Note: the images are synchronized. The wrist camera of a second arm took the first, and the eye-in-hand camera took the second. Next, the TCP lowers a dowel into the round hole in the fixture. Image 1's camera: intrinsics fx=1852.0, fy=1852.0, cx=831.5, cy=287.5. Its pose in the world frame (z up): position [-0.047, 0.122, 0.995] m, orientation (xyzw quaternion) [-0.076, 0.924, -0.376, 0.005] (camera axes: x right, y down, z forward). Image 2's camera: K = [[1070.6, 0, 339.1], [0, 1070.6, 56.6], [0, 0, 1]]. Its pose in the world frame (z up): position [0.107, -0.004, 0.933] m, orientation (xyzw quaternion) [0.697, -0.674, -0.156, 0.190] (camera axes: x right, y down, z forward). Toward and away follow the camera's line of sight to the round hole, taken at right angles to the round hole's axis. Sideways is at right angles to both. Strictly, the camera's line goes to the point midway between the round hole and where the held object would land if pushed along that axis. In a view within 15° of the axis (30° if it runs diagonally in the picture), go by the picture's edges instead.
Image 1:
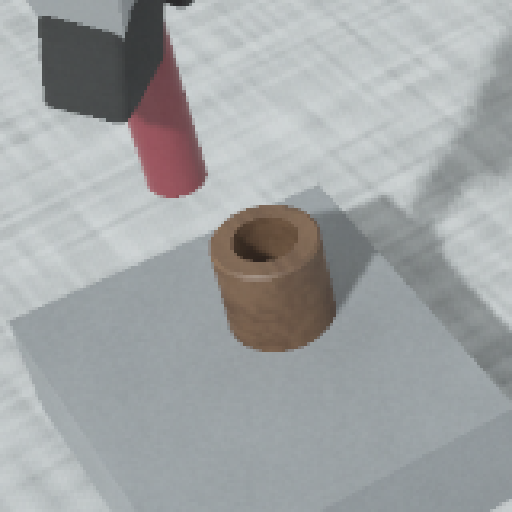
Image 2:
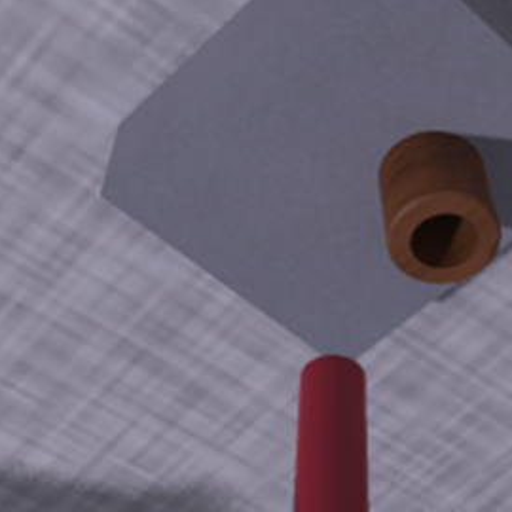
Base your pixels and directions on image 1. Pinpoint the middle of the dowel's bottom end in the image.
(177, 180)
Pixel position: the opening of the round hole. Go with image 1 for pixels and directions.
(264, 239)
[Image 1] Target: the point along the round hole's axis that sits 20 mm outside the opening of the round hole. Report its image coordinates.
(233, 108)
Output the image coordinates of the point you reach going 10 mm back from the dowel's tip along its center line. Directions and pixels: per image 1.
(156, 109)
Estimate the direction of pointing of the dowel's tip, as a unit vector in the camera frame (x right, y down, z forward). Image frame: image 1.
[-0.05, 0.66, 0.75]
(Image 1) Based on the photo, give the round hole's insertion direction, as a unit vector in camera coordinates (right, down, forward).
[-0.05, 0.69, 0.72]
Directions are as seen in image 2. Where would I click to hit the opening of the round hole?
(444, 241)
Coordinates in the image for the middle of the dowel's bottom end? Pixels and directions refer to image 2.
(332, 375)
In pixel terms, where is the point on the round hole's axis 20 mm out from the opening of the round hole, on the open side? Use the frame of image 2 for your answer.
(471, 375)
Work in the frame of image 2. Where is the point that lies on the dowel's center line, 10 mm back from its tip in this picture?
(331, 464)
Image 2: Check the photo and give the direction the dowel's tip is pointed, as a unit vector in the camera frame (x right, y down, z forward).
[0.00, -0.48, 0.88]
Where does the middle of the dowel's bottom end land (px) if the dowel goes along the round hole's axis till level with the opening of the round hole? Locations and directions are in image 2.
(326, 233)
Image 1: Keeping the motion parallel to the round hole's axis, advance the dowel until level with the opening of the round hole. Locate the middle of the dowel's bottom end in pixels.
(216, 317)
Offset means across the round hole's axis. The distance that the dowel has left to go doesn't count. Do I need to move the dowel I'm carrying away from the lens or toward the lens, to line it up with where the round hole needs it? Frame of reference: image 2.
I need to move it away from the lens.
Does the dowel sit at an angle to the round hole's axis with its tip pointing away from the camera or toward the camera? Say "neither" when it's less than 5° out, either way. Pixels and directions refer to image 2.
neither
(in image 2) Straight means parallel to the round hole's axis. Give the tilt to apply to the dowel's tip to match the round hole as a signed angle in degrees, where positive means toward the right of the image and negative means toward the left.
-3°
